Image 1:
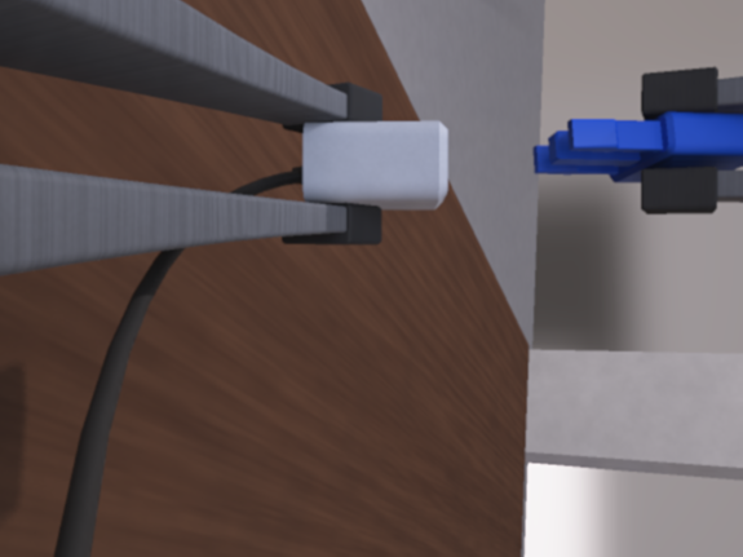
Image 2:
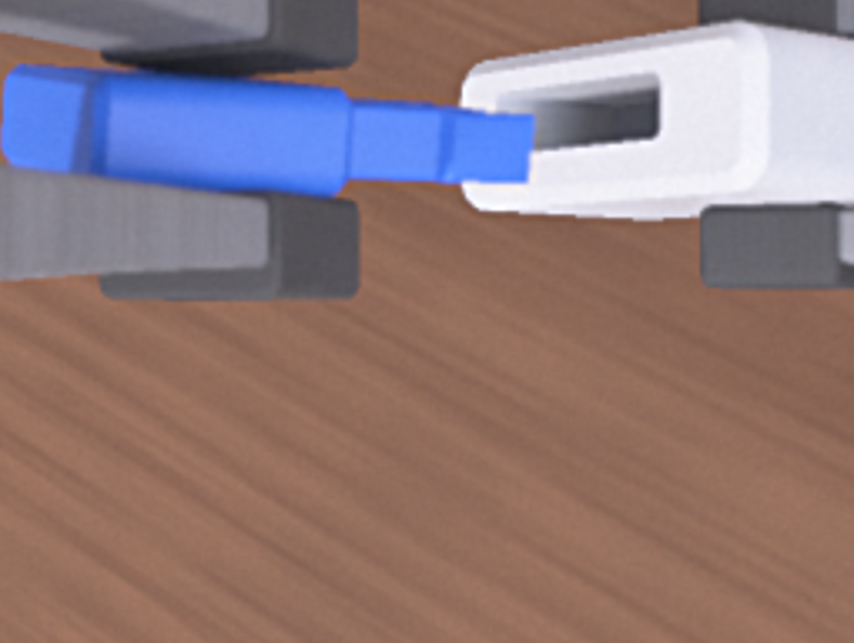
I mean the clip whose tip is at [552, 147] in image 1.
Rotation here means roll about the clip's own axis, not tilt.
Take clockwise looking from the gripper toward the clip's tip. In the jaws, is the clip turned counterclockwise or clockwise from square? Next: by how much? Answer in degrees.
10 deg clockwise

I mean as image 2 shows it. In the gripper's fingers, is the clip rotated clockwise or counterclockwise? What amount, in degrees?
10 deg clockwise

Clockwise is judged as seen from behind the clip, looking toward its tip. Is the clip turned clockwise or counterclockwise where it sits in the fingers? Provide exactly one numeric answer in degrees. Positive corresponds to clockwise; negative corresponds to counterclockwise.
10
